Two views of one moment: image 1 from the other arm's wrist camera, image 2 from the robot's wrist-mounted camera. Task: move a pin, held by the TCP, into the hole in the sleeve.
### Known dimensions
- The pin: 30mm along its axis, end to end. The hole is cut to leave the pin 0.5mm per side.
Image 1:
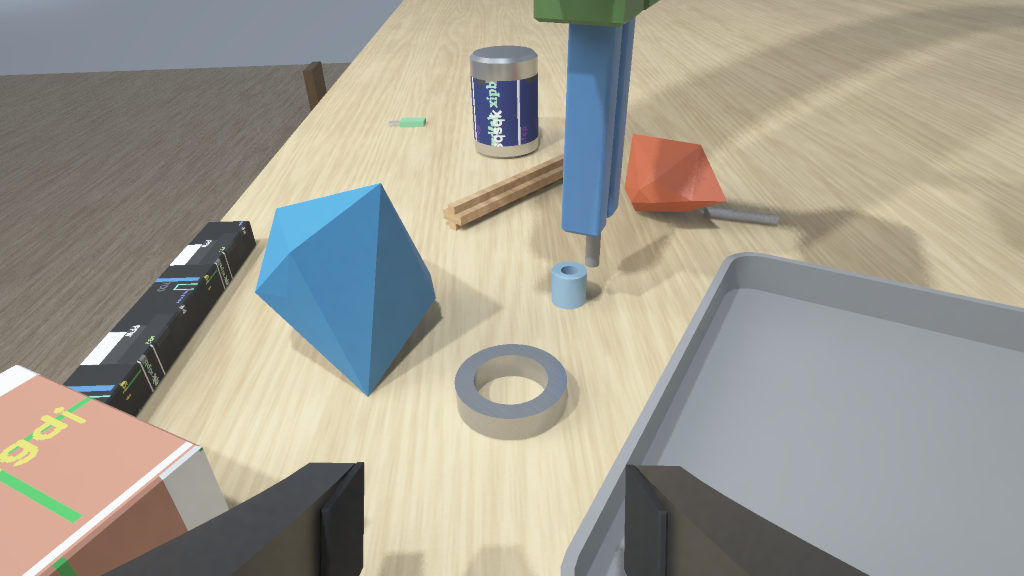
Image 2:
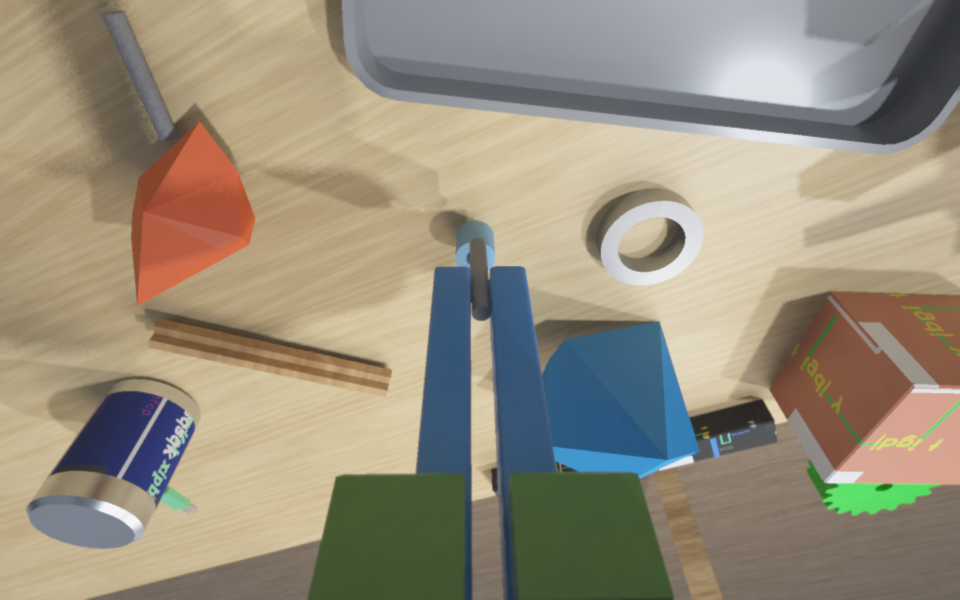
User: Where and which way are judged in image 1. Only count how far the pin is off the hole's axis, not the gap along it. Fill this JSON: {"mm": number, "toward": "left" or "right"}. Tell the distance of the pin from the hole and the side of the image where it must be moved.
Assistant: {"mm": 7.5, "toward": "left"}

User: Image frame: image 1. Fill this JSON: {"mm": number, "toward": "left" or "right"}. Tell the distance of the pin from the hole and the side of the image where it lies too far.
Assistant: {"mm": 7.5, "toward": "right"}

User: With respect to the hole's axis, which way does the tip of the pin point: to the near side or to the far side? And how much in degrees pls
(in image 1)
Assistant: 1° to the far side

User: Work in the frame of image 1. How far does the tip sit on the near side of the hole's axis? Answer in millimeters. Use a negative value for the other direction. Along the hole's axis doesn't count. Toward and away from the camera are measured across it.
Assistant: 2.9

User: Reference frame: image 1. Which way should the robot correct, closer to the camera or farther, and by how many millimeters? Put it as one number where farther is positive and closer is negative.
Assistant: +2.9 mm
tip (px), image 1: (592, 263)
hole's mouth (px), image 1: (569, 270)
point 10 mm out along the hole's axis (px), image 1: (569, 244)
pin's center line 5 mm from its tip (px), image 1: (592, 250)
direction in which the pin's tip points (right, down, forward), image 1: [0.02, 0.83, 0.55]
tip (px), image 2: (477, 244)
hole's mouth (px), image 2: (475, 258)
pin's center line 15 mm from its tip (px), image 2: (479, 276)
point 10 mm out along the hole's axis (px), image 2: (475, 278)
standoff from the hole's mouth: 4.5 mm
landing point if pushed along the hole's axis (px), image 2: (477, 236)
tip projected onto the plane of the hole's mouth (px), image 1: (591, 275)

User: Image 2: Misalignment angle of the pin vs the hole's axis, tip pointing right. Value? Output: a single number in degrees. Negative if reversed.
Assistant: -1

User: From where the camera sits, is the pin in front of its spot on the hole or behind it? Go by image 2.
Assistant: in front

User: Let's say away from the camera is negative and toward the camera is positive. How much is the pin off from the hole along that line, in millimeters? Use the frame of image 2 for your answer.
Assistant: +8.0 mm
